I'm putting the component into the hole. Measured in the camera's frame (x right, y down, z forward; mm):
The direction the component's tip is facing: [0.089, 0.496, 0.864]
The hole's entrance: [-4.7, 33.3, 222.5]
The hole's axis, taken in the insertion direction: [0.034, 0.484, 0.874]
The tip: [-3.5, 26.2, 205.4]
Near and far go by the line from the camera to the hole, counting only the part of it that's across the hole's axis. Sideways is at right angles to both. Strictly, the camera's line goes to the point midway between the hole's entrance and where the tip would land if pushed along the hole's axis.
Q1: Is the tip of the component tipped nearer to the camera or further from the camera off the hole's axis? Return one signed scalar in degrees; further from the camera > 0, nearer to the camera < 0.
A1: -1.3

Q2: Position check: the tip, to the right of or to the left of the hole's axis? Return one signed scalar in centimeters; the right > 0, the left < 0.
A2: +0.14

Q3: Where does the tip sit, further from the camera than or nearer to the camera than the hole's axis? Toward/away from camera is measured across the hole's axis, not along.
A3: Nearer

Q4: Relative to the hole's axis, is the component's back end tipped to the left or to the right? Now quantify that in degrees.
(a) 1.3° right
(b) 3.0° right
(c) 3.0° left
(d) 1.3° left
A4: c
